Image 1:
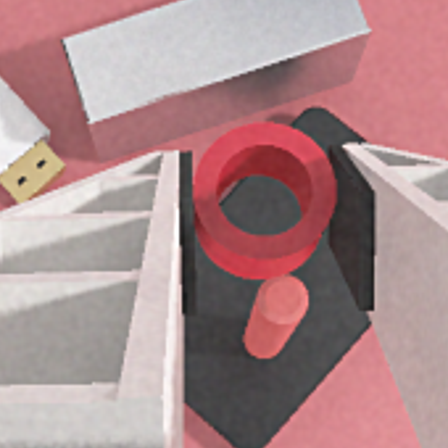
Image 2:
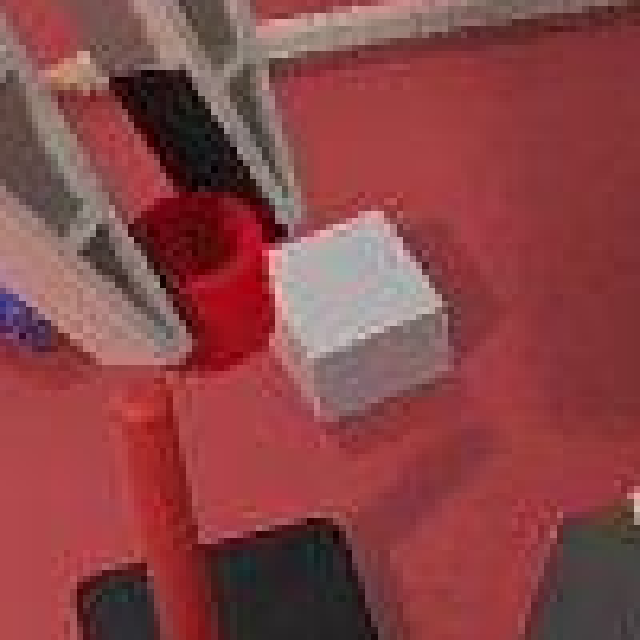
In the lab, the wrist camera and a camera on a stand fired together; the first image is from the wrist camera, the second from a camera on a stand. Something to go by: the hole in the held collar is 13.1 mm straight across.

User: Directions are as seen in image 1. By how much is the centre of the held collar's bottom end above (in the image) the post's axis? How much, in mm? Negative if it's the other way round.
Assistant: 10
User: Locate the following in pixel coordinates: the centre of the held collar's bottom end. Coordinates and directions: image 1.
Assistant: (258, 216)
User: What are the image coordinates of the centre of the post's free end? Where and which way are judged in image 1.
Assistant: (283, 298)
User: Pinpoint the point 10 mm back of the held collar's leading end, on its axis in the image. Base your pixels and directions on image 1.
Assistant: (261, 200)
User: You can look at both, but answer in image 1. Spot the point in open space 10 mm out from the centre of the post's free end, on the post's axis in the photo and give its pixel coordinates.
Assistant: (288, 288)
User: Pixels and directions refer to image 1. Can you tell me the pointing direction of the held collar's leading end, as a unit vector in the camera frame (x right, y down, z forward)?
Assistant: [0.11, 0.22, 0.97]
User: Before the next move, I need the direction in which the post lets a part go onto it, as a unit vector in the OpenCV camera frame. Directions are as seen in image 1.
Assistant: [0.11, 0.22, 0.97]
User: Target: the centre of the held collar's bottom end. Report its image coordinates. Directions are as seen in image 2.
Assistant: (206, 323)
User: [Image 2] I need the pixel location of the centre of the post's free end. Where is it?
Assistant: (141, 391)
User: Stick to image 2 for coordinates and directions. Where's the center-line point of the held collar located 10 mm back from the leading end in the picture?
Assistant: (197, 273)
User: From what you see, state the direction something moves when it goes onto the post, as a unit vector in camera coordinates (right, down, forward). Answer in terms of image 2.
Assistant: [0.09, 0.70, 0.71]
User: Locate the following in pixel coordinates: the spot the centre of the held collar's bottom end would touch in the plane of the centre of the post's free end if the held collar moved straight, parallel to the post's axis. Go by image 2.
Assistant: (219, 397)
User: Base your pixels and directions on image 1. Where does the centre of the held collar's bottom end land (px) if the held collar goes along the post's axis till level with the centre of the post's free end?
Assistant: (253, 237)
